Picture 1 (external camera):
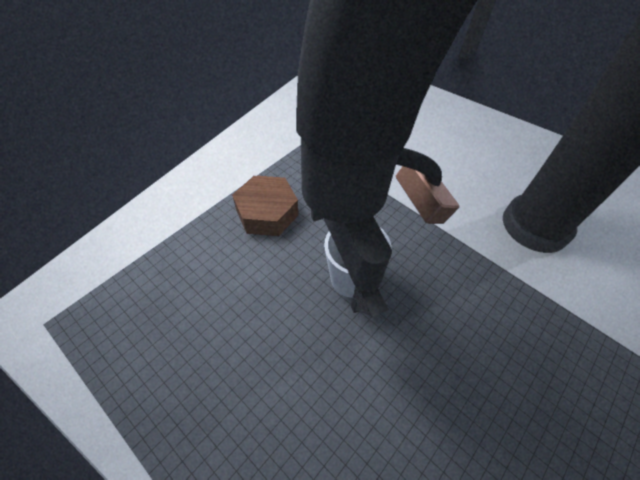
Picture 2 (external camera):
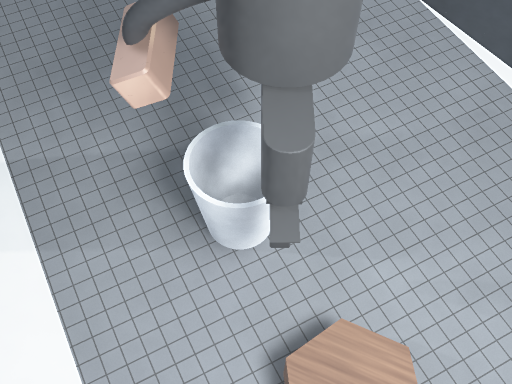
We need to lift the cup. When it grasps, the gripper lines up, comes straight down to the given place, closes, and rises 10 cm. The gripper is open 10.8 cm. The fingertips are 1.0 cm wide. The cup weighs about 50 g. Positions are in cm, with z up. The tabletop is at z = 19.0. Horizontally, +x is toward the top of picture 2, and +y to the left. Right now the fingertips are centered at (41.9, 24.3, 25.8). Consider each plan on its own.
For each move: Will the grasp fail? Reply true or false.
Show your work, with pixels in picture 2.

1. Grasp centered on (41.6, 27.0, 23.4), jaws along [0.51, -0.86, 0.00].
Open fingertips: (168, 222) and (302, 157)
Their height above the table: 4.4 cm
Way in: clear.
The fingers overlap it by 3.1 cm from their tips.
Width at the pads: 6.9 cm
Once gripped, the pads press on it about 10° from head-on.
Weight: about 50 g
Center of mass: (239, 195), 0.4 cm horizontally from the middle of where it's gripped
The pads can hold that.
Answer: false

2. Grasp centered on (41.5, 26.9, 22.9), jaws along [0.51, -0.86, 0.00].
Open fingertips: (170, 225) and (302, 161)
Their height above the table: 3.9 cm
Way in: clear.
The fingers overlap it by 3.6 cm from their tips.
Width at the pads: 6.8 cm
Once gripped, the pads press on it about 10° from head-on.
Weight: about 50 g
Center of mass: (239, 195), 0.3 cm horizontally from the middle of where it's gripped
The pads can hold that.
Answer: false

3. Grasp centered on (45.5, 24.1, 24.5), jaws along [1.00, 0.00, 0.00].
Open fingertips: (279, 197) and (277, 81)
Their height above the table: 5.5 cm
Way in: a finger hits the cup at (280, 184).
Answer: true

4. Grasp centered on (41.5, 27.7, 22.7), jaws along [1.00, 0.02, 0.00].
Open fingertips: (228, 136) and (227, 263)
Their height above the table: 3.7 cm
Way in: clear.
The fingers overlap it by 3.9 cm from their tips.
Width at the pads: 6.6 cm
Once gripped, the pads press on it about 5° from head-on.
Weight: about 50 g
Center of mass: (239, 195), 0.8 cm horizontally from the middle of where it's gripped
The pads can hold that.
Answer: false

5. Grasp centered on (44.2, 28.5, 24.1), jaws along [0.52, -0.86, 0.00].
Open fingertips: (149, 185) and (280, 123)
Their height above the table: 5.1 cm
Way in: clear.
The fingers overlap it by 2.4 cm from their tips.
They meet a corner or a slope.
That's too steep for friction to hold.
Answer: true
